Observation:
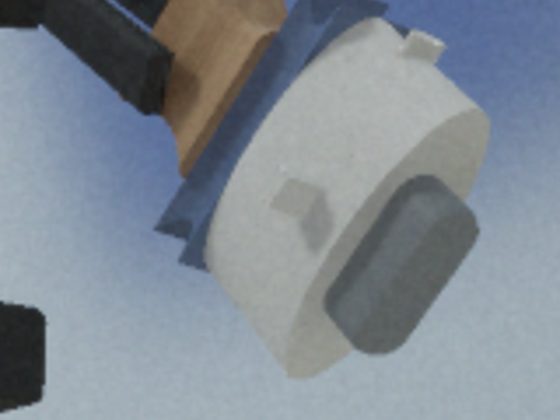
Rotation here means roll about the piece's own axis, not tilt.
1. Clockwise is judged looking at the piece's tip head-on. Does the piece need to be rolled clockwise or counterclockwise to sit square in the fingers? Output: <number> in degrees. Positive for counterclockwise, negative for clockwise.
16

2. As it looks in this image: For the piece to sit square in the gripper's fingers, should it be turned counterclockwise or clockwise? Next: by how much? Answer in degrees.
Counterclockwise, 16 deg

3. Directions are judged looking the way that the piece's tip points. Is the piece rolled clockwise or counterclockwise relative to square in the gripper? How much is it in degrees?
Counterclockwise, 16 deg

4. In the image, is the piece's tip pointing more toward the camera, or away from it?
Toward
